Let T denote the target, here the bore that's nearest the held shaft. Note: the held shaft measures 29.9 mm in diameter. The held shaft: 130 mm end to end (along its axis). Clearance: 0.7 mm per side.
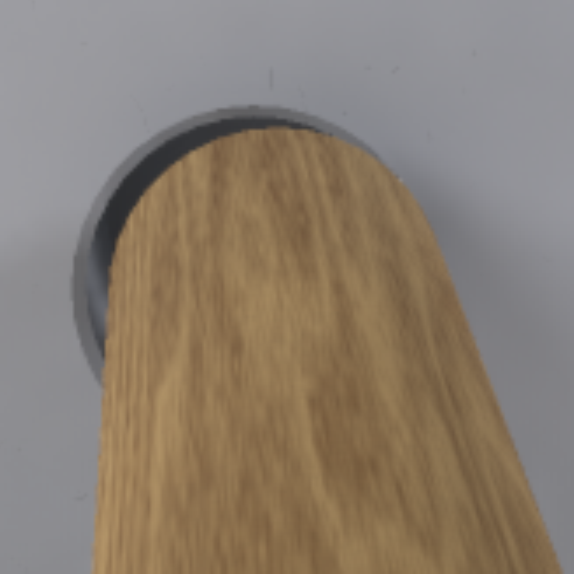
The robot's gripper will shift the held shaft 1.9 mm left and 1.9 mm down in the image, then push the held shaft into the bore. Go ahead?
No. Tilt the held shaft's rear end 2 degrees left and 3 degrees up in the image, pivoting on its tip. Then make that move, and slide it straight in.
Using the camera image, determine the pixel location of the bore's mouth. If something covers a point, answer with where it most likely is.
[254, 288]
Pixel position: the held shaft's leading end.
[276, 287]
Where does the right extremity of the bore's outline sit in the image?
[423, 288]
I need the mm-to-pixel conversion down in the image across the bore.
10.9
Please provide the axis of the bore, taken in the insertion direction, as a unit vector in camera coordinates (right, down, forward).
[0.00, 0.00, 1.00]
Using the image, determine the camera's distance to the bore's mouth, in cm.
24.9 cm
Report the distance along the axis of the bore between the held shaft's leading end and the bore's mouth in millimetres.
Hard to tell from nearly end-on: probably 0 to 23 mm. A look from the side would help.
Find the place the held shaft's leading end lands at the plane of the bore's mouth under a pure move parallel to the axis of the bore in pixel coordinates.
[275, 267]
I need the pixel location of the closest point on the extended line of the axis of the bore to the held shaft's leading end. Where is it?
[254, 308]
